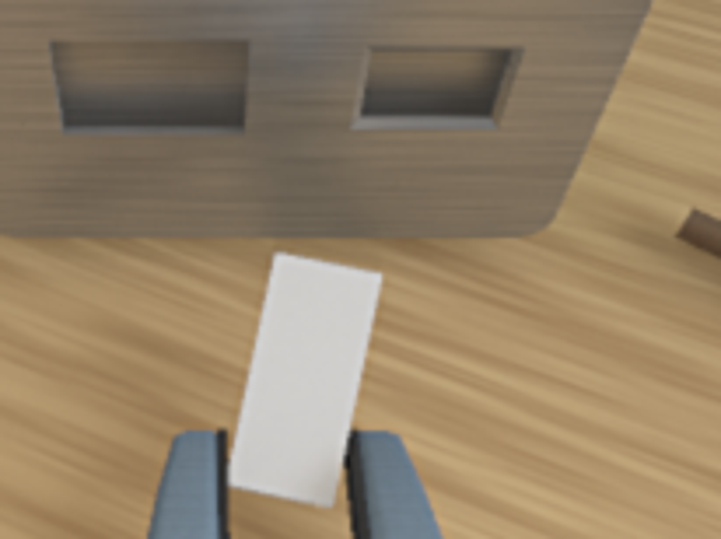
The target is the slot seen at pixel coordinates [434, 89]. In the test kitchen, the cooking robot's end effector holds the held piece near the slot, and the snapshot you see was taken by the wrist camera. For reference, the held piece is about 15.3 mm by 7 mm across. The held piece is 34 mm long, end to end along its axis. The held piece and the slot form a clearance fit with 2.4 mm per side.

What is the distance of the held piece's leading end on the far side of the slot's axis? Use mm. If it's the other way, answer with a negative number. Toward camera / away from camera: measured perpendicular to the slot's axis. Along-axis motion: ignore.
6.6
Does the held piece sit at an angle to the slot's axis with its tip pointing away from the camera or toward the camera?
Toward
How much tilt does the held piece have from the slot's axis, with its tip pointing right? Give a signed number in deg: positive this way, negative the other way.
19
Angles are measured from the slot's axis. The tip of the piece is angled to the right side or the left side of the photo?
It is angled to the right side.
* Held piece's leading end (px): [327, 268]
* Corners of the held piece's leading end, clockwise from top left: [275, 252], [382, 273], [376, 283], [274, 262]
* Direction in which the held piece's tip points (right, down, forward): [0.21, -0.98, 0.00]
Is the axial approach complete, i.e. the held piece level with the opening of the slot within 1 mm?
No
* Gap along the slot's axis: 24.4 mm
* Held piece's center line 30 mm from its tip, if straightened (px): [343, 446]
